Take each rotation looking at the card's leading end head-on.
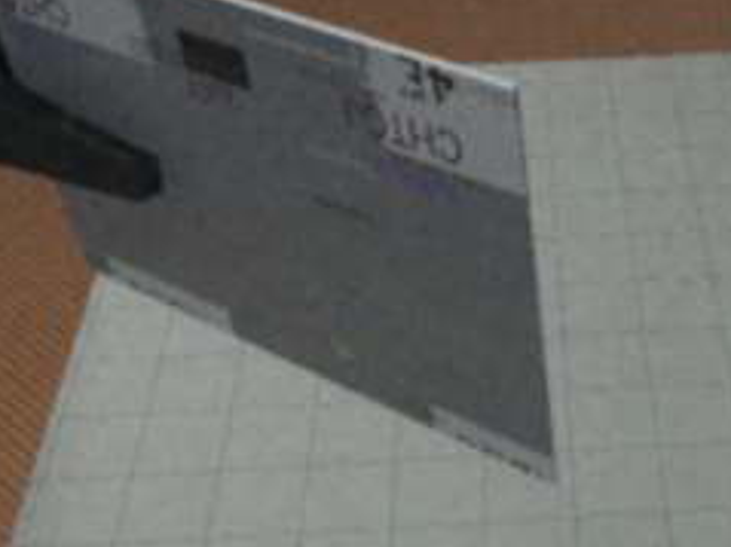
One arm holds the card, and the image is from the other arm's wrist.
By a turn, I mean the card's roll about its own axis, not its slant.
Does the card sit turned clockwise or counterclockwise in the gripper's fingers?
Counterclockwise
